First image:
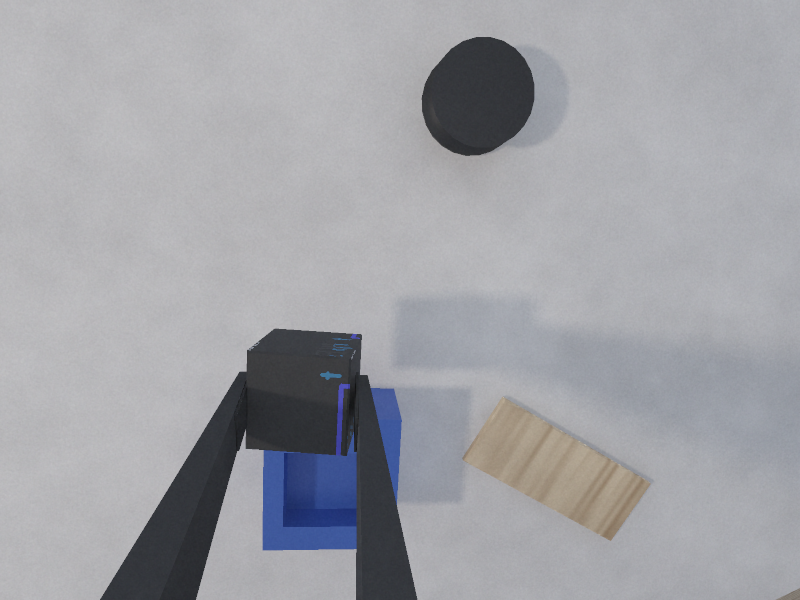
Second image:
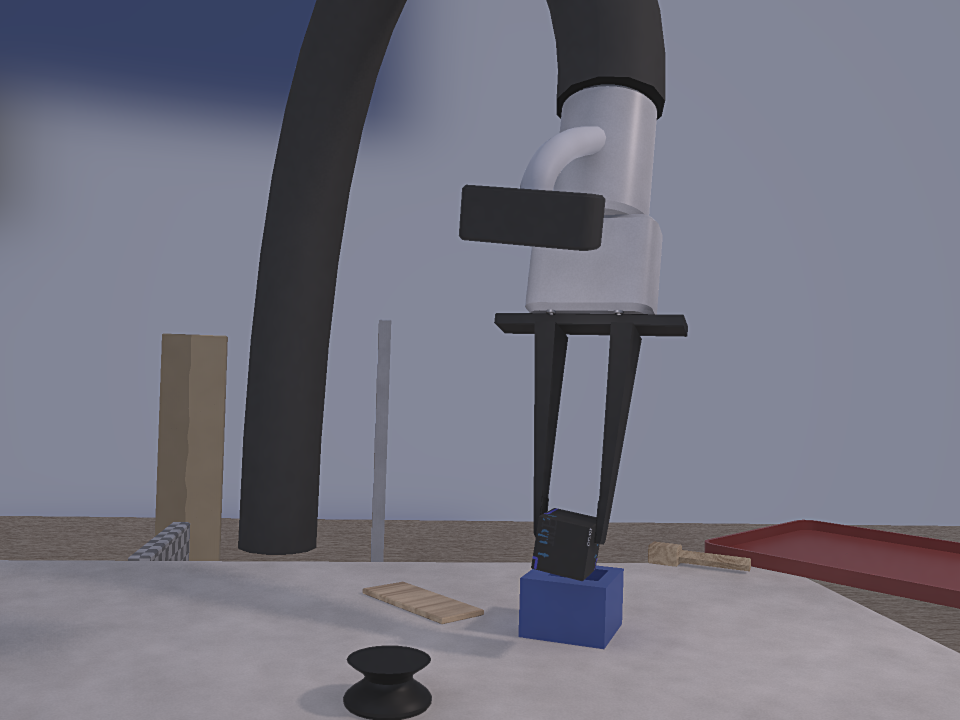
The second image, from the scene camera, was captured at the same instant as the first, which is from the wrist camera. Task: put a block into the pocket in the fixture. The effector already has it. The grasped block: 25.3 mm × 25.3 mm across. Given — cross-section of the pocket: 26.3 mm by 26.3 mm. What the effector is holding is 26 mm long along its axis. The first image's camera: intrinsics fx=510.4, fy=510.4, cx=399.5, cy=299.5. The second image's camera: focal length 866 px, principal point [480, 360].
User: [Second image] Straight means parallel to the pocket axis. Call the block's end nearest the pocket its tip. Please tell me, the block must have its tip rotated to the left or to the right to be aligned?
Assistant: To the right.

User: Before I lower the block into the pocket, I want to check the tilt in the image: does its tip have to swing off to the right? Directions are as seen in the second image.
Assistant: Yes

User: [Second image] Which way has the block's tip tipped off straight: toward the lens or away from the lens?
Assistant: Away from the lens, by 2°.

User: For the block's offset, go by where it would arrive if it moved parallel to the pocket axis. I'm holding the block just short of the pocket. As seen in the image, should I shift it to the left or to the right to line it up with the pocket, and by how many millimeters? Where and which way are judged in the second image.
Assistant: To the right, 7.5 mm

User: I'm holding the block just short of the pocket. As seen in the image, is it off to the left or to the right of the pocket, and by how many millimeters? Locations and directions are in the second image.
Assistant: To the left, 7.5 mm

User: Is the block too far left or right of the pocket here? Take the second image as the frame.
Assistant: left

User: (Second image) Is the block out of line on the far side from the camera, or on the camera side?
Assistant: On the camera side, 43.2 mm.

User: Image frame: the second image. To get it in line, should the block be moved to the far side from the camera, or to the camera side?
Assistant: To the far side from the camera, 43.2 mm.

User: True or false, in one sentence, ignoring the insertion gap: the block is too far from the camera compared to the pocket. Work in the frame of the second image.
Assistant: False, it is not too far from the camera.
